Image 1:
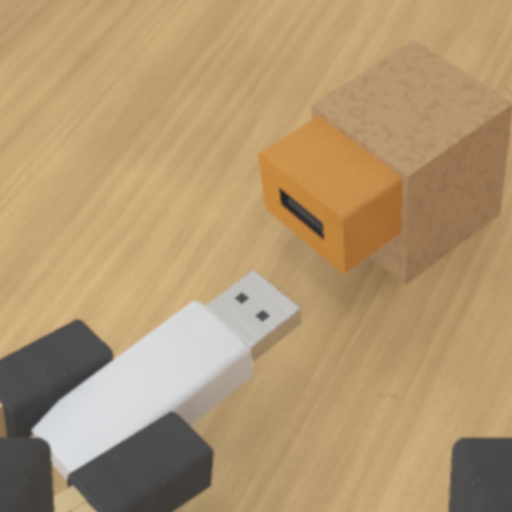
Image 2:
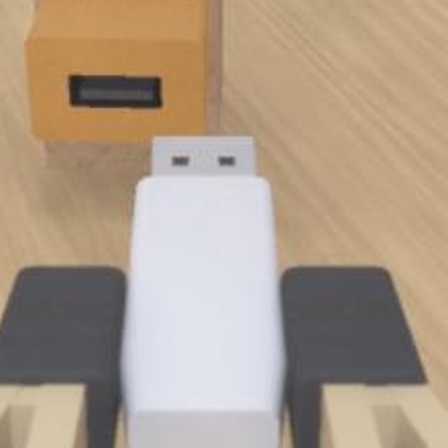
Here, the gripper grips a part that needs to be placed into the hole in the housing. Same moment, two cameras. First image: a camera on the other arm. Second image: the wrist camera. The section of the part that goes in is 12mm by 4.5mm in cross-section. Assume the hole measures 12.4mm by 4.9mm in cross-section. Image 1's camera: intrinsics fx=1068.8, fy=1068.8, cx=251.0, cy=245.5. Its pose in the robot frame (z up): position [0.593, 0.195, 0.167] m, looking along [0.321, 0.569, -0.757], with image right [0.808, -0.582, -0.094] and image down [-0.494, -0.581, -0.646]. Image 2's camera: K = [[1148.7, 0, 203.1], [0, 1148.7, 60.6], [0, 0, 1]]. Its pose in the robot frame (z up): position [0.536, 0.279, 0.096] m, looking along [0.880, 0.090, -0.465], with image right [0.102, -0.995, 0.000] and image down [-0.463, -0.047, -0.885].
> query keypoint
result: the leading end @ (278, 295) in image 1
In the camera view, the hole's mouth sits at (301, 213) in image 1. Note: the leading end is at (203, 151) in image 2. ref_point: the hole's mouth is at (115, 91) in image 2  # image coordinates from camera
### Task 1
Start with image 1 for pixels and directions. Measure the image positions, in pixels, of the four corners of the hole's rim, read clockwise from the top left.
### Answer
(278, 186), (323, 222), (324, 240), (280, 204)
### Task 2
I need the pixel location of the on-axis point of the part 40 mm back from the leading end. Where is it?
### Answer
(90, 440)
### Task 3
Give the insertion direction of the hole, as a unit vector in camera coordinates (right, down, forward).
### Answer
[0.78, -0.52, 0.35]
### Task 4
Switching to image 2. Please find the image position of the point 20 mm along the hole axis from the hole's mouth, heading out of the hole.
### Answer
(95, 175)
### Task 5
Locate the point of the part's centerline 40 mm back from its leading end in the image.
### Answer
(203, 393)
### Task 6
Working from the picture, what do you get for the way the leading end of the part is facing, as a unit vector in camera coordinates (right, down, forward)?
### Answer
[0.00, -0.46, 0.89]
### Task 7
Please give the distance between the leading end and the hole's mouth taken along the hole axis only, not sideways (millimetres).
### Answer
15.8 mm
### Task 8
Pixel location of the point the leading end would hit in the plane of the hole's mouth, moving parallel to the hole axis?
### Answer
(209, 87)
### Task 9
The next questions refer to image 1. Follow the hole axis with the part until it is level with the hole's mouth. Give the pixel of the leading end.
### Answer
(346, 247)
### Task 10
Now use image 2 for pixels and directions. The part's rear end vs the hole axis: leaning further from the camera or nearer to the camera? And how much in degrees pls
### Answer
Nearer, 1 degree
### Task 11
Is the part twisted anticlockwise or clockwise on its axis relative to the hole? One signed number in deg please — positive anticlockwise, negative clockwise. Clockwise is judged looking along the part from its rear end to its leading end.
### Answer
0
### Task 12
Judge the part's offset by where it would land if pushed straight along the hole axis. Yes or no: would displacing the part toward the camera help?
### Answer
No
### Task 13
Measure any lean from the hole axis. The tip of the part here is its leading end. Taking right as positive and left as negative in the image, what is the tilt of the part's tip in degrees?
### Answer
-3°
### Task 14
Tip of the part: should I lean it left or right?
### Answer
Right.
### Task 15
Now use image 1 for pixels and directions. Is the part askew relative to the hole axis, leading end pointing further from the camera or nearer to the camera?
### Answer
Further
